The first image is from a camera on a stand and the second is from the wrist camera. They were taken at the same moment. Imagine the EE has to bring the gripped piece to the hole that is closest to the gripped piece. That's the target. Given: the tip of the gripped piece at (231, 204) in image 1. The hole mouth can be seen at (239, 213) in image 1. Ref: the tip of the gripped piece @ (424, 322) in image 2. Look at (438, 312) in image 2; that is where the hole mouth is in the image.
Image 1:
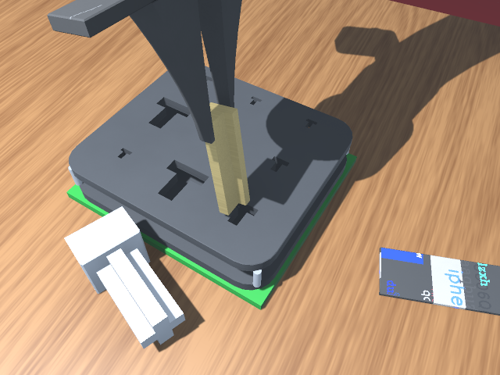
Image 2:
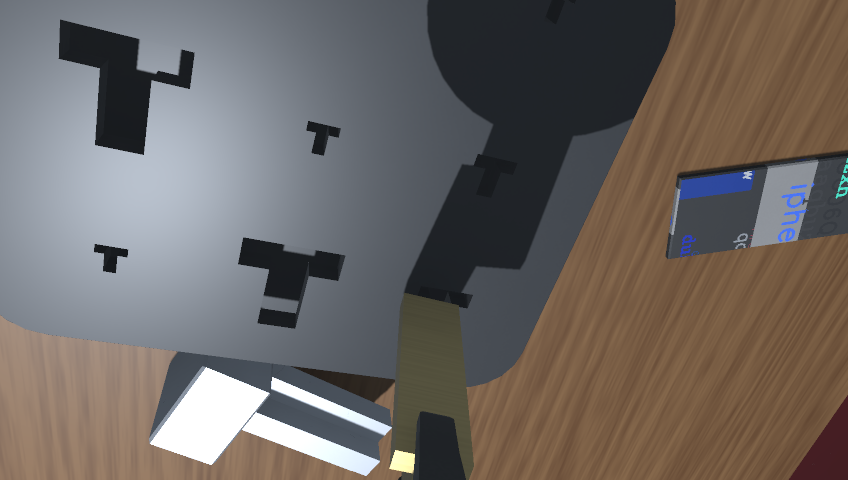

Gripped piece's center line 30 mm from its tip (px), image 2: (424, 382)
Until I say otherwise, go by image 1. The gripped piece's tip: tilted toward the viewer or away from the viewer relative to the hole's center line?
Toward
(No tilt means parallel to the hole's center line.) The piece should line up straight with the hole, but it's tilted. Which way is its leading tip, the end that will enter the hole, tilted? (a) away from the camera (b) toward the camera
b
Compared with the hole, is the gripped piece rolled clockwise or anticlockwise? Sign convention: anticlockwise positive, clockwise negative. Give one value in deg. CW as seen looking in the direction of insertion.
2
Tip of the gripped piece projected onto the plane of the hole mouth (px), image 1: (231, 210)
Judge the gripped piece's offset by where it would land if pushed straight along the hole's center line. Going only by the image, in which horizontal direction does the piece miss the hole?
Leftward
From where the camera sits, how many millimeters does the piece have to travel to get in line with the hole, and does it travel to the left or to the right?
5 mm, to the right
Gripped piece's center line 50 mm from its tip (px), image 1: (219, 139)
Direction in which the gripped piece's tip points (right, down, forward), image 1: [0.10, 0.74, 0.67]
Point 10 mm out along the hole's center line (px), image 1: (239, 204)
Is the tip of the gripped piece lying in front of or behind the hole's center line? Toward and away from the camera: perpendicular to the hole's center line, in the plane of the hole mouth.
Behind
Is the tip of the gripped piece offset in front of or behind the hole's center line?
Behind
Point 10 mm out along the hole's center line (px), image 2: (444, 332)
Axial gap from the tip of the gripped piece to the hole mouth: 6 mm
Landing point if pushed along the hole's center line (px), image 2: (421, 310)
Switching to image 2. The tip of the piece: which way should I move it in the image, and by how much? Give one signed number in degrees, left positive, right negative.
6°
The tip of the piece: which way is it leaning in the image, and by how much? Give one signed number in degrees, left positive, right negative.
-6°
